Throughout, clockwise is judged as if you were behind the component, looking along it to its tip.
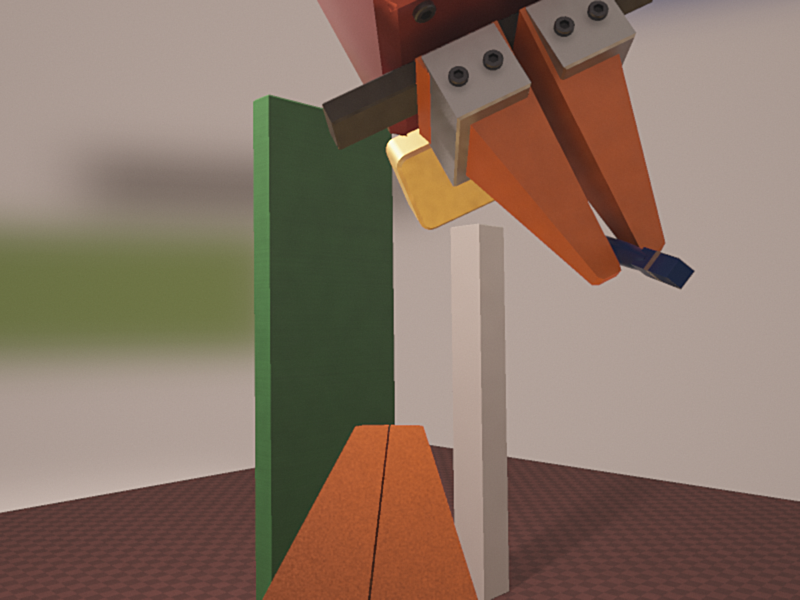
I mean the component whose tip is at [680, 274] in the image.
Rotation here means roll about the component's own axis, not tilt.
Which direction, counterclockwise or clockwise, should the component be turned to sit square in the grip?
counterclockwise
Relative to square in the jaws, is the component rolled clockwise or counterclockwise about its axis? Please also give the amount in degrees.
30 degrees clockwise
